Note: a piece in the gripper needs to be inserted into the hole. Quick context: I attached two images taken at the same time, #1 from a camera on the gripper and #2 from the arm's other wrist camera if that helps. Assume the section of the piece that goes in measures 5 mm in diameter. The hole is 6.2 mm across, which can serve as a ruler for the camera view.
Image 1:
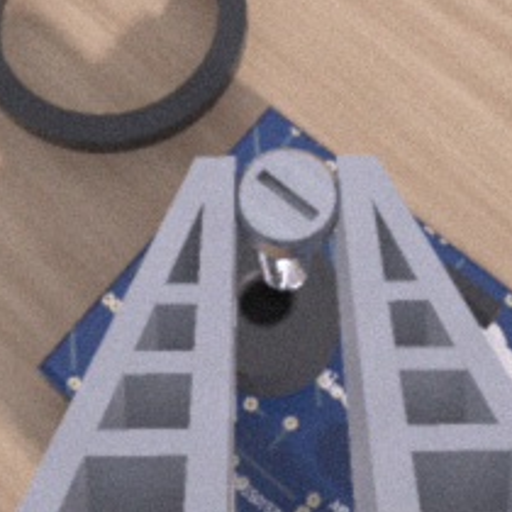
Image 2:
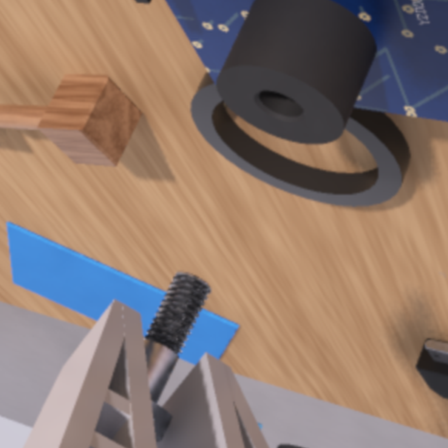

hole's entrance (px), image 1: (265, 298)
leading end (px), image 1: (284, 266)
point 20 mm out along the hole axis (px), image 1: (262, 248)
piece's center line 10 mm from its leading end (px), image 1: (286, 231)
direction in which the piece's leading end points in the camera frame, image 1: [-0.02, 0.45, 0.89]
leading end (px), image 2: (194, 280)
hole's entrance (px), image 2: (279, 106)
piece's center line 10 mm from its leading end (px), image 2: (158, 353)
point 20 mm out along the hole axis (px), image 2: (220, 237)
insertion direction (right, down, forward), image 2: [0.40, -0.86, 0.32]
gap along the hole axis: 28.3 mm
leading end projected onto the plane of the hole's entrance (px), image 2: (280, 88)
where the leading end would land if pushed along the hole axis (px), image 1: (286, 335)
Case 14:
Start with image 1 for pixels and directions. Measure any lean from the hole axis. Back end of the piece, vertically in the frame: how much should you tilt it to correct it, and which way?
3°, down
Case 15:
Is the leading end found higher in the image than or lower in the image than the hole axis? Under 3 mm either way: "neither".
lower
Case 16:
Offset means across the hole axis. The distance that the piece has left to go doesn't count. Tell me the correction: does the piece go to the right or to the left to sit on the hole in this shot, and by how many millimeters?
To the left, 2.5 millimeters
